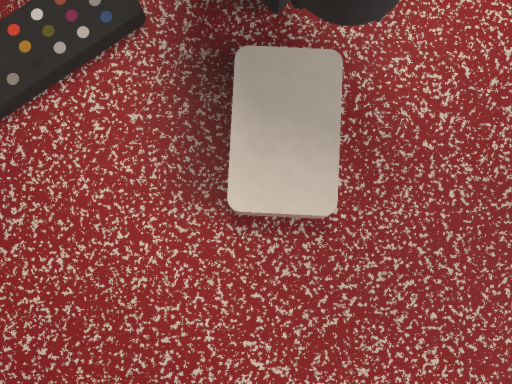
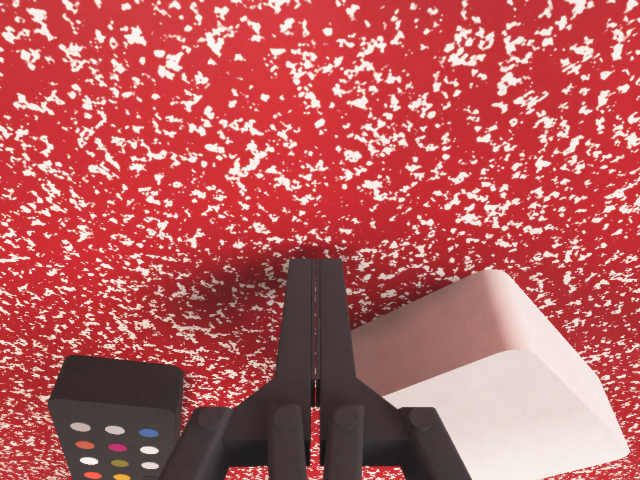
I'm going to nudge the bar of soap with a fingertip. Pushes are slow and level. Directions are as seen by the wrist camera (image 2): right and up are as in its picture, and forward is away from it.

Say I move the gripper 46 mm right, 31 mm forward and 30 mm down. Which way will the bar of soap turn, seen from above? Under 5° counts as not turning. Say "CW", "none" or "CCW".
none
